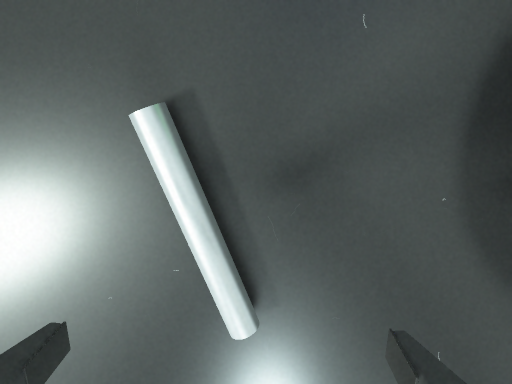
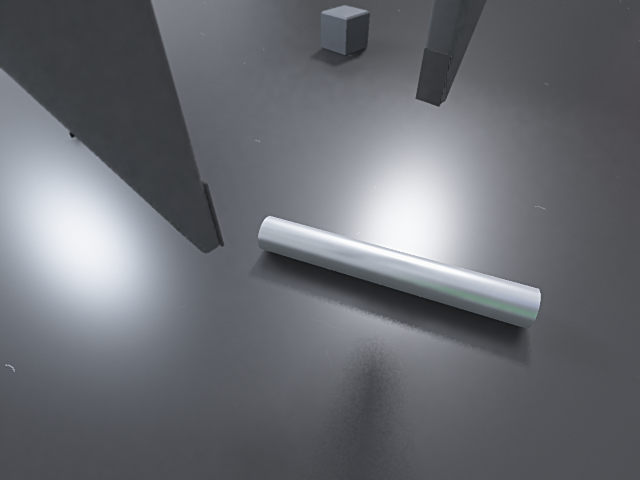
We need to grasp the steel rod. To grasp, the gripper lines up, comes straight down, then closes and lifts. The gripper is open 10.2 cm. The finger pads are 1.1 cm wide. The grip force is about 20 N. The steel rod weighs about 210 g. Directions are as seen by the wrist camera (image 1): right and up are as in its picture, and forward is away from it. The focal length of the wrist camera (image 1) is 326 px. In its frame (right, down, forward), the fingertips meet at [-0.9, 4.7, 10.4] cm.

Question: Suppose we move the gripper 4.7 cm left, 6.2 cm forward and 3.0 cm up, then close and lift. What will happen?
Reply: It's held firmly, and lifts cleanly.
